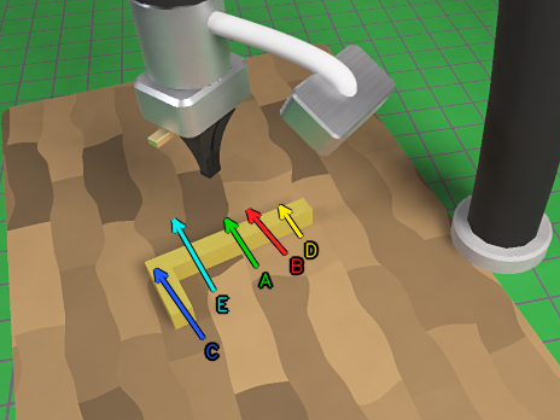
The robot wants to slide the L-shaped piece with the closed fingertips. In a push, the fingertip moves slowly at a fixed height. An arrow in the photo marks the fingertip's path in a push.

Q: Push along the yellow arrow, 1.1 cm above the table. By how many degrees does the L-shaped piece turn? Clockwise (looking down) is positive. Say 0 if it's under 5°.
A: -16
